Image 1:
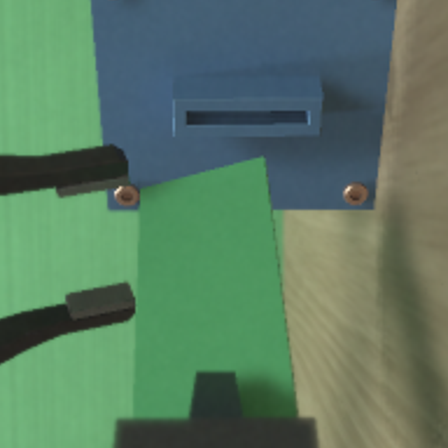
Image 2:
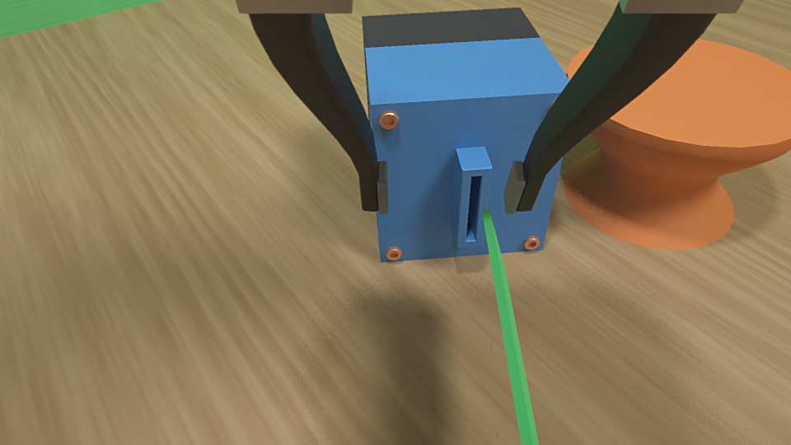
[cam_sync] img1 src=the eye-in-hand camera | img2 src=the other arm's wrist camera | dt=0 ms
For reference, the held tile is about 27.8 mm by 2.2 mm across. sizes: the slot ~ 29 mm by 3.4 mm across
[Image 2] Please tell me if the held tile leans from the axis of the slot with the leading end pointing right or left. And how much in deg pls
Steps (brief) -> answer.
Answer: Leading end at x=494, y=242
50 mm back along its center line: x=522, y=399
If it were straight, that would be at x=542, y=394
The difference has a component of 19.8 px left
At about 4.43 px/mm, that's 19.8 / 4.43 = 4.5 mm
Its rear end leans asin(4.5 / 50) = 5° that way, so its leading end points right
Answer: 5 deg right
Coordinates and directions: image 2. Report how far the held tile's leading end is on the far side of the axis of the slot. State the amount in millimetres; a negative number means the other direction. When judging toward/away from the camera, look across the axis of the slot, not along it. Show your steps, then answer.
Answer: Image 2: leading end at x=494, y=242, slot at x=473, y=210
Image 1: leading end at x=202, y=176, slot at x=247, y=118
Let g be the gap along the axis, d the offset away from image 2's camera, and s the offset to the right in image 2
s ≈ 3.3 mm
In image 2 it looks 10.9 mm out along the axis: 0.67 g + 0.74 d - 0.01 s = 10.9
In image 1 it looks -10.5 mm across the axis (right is positive): 0.98 d - 0.22 s = -10.5
Solving: g = 27.3 mm, d = -10.0 mm
Answer: -10.0
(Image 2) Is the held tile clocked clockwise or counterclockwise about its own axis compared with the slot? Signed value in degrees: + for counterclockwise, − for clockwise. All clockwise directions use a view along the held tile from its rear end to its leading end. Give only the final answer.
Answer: 16
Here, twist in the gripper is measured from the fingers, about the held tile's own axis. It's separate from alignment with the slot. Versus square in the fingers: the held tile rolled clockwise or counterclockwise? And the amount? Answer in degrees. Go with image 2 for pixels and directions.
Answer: 16 deg counterclockwise
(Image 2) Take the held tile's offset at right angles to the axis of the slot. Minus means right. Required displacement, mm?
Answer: 3.3 mm
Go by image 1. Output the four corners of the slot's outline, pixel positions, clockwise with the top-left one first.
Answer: x=186, y=112, x=308, y=111, x=308, y=124, x=186, y=125
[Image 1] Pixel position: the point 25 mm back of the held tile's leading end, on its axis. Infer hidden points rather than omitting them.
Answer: x=206, y=250
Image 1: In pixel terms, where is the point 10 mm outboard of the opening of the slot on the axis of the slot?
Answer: x=249, y=139
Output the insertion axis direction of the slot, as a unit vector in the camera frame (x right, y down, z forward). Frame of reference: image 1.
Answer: [-0.01, -0.62, 0.78]
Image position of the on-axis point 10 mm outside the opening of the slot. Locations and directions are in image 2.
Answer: x=479, y=230
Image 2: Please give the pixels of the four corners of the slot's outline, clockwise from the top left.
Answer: x=471, y=177, x=481, y=176, x=475, y=240, x=466, y=241
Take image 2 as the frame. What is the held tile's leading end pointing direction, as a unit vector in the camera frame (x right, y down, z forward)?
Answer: [0.00, -0.69, 0.72]
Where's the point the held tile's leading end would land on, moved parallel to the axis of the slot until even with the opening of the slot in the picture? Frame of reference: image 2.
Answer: x=476, y=186
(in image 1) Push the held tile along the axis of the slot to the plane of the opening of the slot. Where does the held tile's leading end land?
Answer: x=203, y=117
